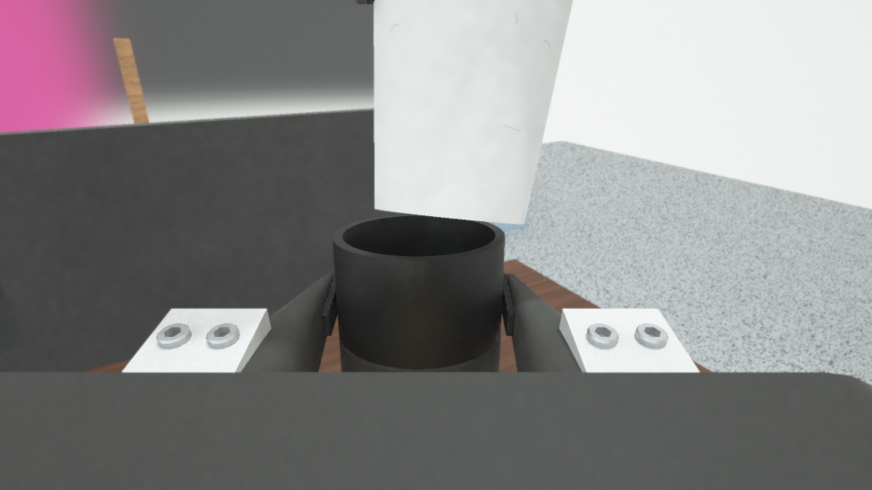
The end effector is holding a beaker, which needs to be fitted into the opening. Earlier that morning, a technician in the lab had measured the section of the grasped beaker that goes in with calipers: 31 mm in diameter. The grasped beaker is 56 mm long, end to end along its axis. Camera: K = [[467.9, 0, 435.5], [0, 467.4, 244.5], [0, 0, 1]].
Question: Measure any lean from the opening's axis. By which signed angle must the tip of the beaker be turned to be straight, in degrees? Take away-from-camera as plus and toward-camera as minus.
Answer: +12°
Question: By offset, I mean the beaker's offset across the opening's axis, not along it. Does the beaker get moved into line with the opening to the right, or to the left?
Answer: left
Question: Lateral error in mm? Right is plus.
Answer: 6.5 mm
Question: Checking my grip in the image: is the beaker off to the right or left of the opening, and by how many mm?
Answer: Right, 6.5 mm
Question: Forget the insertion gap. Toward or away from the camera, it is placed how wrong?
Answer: Too much toward the camera
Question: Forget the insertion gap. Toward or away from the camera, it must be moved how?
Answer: Away from the camera
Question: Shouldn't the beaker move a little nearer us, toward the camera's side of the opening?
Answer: No
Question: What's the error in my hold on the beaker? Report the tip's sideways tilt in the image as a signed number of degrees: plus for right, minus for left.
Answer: -6°
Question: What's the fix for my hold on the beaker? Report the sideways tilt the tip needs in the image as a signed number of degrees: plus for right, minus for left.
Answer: 6°
